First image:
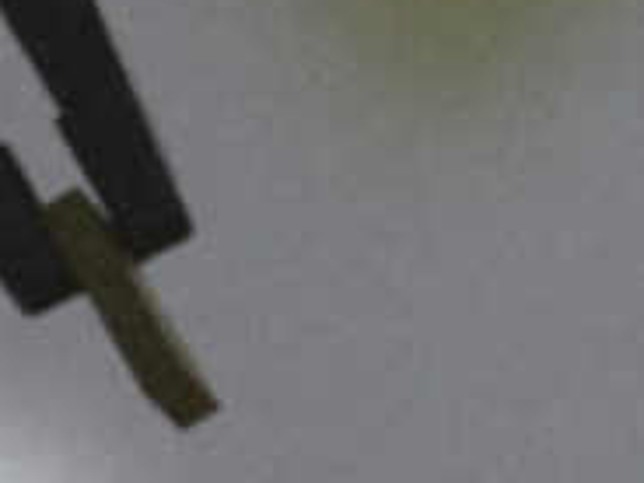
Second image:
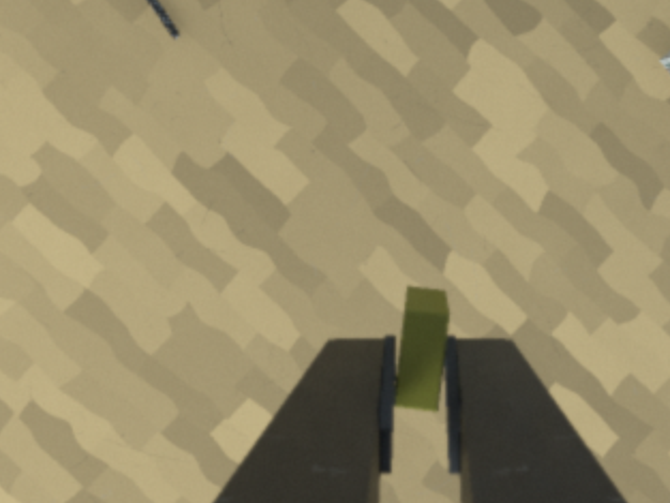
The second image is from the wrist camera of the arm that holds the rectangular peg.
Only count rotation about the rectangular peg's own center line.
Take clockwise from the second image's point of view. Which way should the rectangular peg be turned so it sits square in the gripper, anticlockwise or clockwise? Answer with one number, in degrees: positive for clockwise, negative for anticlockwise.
-7
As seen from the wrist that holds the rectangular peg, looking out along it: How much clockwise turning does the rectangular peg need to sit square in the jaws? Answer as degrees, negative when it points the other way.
-7
